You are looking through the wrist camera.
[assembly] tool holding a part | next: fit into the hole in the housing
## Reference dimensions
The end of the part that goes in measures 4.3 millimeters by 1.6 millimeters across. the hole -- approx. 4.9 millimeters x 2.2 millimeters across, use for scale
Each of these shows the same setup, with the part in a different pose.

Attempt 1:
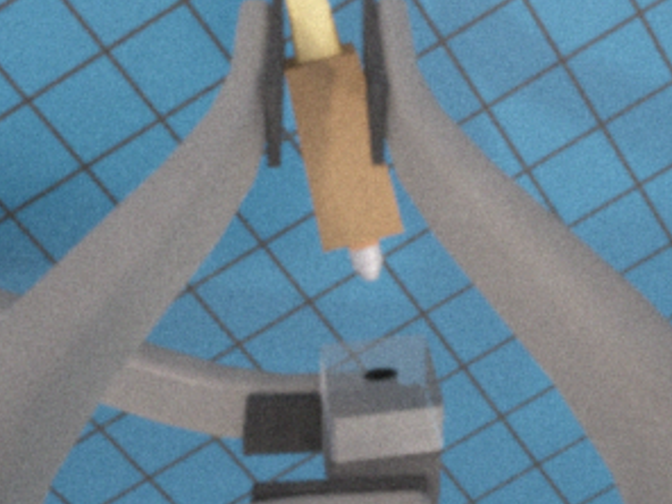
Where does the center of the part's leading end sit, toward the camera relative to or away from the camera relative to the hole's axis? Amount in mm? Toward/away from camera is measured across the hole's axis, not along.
away, 5.2 mm
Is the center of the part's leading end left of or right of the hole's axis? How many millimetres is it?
left, 1.3 mm
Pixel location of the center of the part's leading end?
(371, 278)
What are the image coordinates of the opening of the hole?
(380, 374)
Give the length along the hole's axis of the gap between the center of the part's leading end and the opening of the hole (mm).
12.2 mm

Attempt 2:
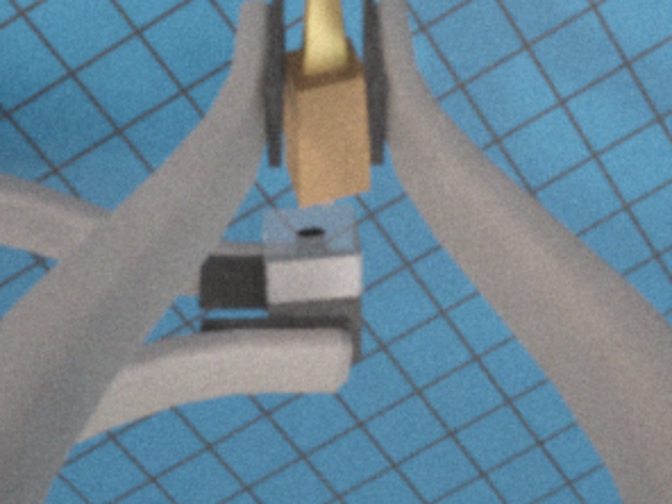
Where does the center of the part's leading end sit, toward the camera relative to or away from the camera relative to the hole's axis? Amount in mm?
toward, 2.7 mm
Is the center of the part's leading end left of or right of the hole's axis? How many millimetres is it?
right, 2.8 mm
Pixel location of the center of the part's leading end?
(327, 204)
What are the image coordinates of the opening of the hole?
(311, 232)
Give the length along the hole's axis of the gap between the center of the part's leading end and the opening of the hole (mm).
7.8 mm

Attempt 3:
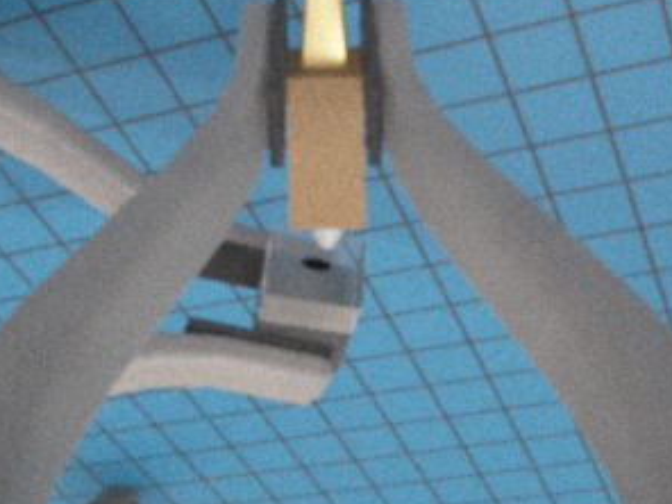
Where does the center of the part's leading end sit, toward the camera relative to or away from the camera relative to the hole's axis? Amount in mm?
toward, 2.9 mm
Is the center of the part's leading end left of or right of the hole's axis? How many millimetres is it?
right, 0.9 mm
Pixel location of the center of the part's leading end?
(327, 247)
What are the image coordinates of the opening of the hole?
(316, 264)
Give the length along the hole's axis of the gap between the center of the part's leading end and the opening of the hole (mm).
10.3 mm

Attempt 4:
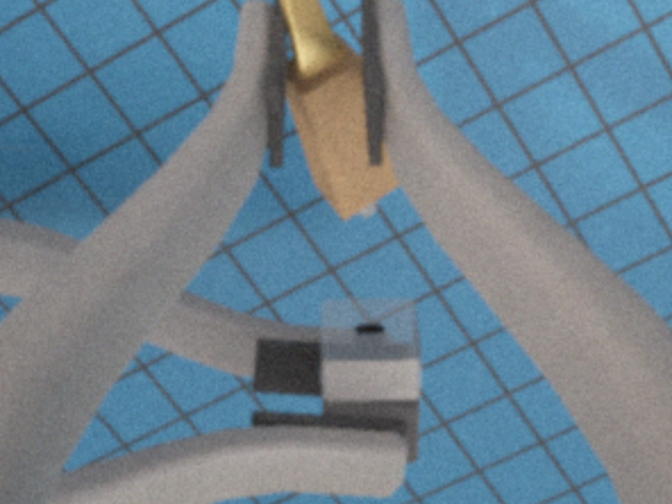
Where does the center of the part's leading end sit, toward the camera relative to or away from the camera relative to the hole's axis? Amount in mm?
away, 5.0 mm
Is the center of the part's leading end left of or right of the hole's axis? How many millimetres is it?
0.0 mm
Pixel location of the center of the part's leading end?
(370, 214)
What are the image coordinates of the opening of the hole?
(369, 328)
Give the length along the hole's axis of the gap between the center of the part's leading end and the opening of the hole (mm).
18.5 mm

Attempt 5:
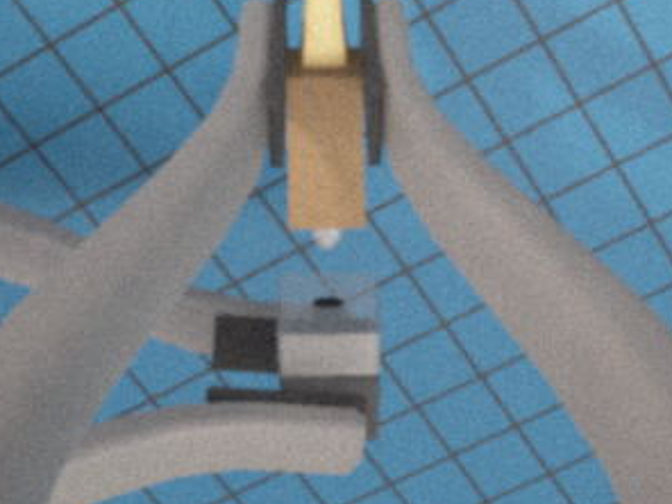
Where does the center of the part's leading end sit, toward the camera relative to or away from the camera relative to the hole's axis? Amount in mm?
0.0 mm
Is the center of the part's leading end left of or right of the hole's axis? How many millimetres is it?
0.0 mm
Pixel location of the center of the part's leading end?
(327, 247)
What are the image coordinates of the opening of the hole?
(328, 302)
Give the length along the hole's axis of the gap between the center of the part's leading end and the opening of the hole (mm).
10.8 mm

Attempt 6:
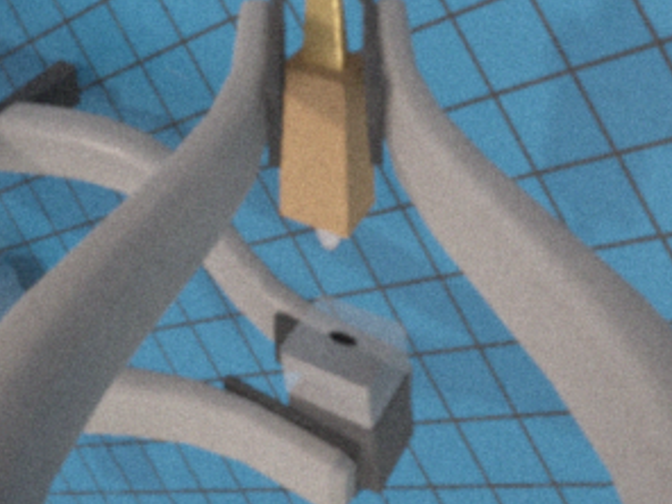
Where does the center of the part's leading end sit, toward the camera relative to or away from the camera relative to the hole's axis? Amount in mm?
away, 5.0 mm
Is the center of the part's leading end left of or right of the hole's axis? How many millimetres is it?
left, 0.4 mm
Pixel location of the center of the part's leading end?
(328, 247)
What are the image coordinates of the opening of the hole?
(342, 338)
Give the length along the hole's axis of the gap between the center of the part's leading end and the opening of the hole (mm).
13.4 mm

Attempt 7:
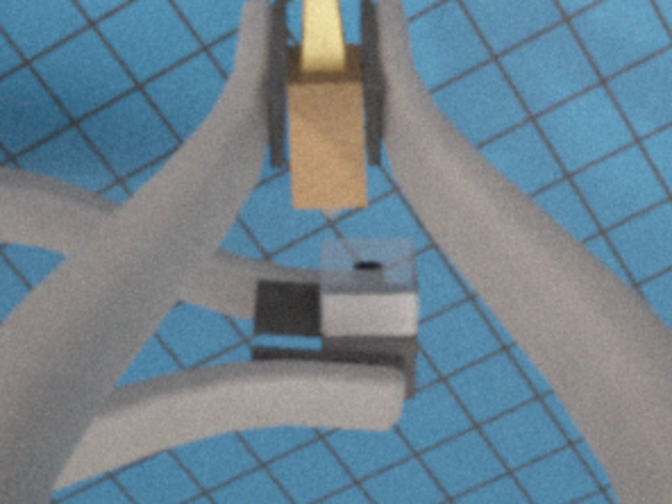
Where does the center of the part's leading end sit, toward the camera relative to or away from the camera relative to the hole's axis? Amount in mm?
toward, 0.2 mm
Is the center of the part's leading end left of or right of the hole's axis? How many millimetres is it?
left, 5.8 mm
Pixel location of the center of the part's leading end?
(330, 215)
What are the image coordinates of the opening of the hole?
(368, 265)
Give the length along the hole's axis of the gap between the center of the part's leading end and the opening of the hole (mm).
10.3 mm

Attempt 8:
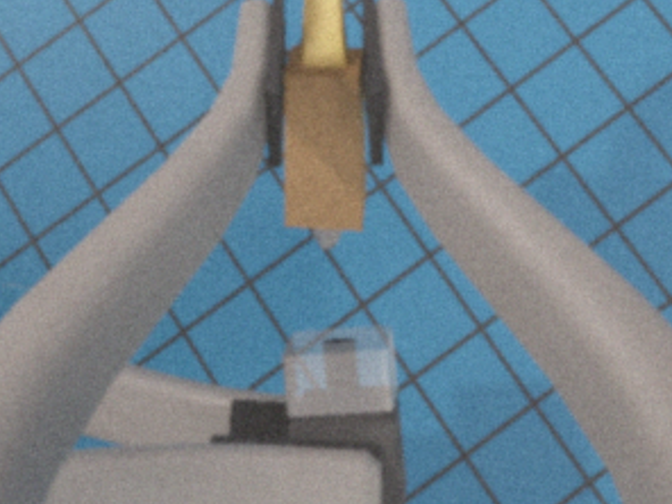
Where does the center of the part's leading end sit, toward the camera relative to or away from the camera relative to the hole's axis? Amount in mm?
toward, 1.1 mm
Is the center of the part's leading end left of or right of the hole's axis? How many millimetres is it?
left, 0.3 mm
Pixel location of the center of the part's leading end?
(327, 247)
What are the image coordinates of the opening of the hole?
(338, 340)
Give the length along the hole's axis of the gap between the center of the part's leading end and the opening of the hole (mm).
13.7 mm
